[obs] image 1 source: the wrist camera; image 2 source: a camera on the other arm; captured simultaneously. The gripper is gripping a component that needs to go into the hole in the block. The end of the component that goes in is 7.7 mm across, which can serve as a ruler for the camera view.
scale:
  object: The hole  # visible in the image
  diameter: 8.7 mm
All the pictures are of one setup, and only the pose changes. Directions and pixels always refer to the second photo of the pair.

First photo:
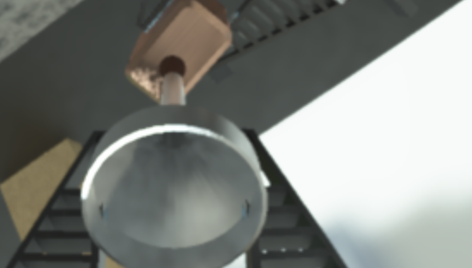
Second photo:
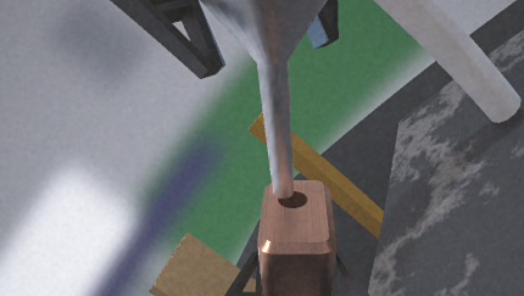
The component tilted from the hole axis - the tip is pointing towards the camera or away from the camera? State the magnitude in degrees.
1.2° away
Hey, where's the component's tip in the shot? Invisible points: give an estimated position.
(283, 192)
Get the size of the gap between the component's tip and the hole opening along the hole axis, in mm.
0

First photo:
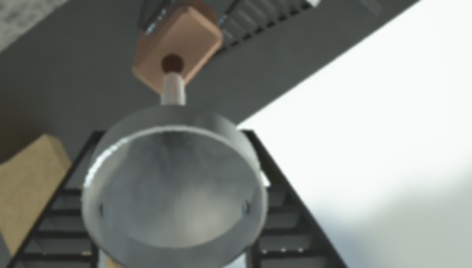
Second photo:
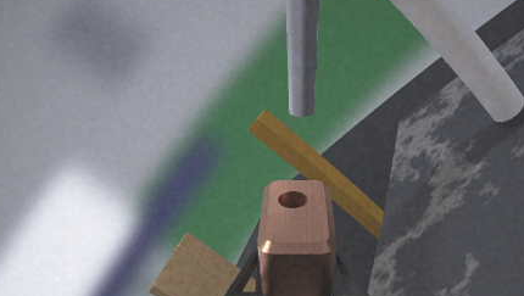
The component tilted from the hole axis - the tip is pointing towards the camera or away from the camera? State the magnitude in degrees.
0.0°
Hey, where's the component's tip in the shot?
(301, 112)
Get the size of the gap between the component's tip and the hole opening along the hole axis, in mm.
28

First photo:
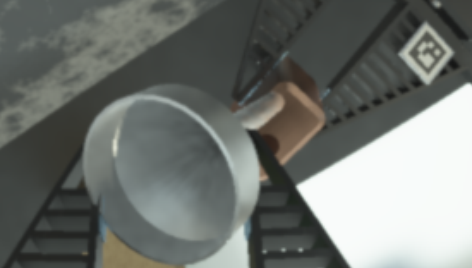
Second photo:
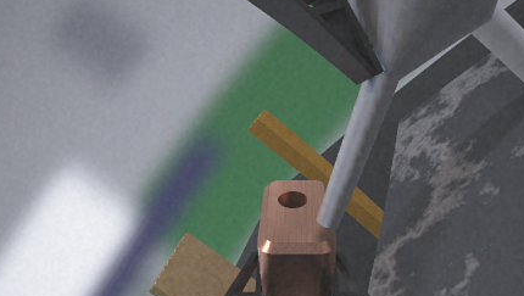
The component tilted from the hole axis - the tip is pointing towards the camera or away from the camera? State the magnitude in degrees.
10.7° towards
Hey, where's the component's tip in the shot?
(327, 222)
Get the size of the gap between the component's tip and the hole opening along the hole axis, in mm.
2

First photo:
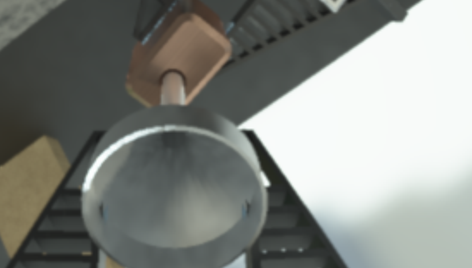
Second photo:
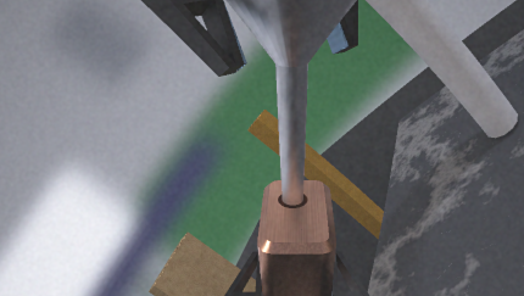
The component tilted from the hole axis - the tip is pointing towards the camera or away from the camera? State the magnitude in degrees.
0.0°
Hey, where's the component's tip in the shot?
(292, 199)
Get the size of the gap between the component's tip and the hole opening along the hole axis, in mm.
0

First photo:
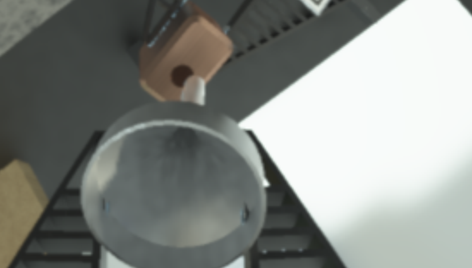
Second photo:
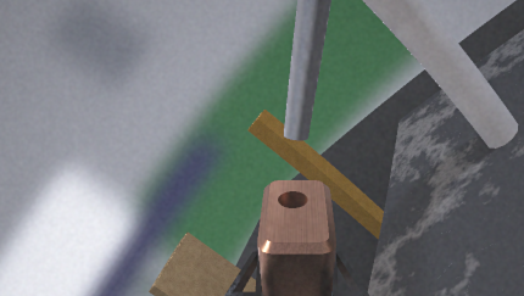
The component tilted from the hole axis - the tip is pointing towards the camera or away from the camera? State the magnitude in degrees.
7.0° towards
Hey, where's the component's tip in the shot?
(296, 136)
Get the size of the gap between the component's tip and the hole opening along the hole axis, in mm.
22

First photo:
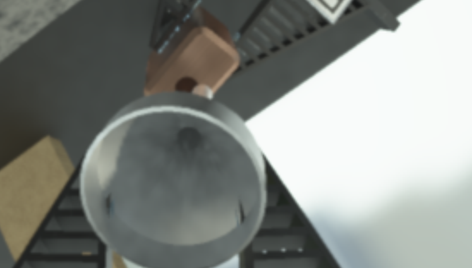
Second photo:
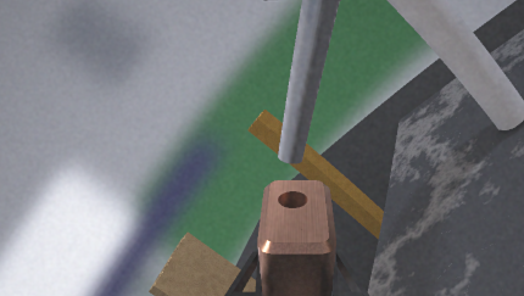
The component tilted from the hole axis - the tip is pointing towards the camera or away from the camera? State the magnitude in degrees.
0.7° towards
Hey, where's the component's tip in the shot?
(290, 157)
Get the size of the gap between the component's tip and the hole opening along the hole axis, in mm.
17
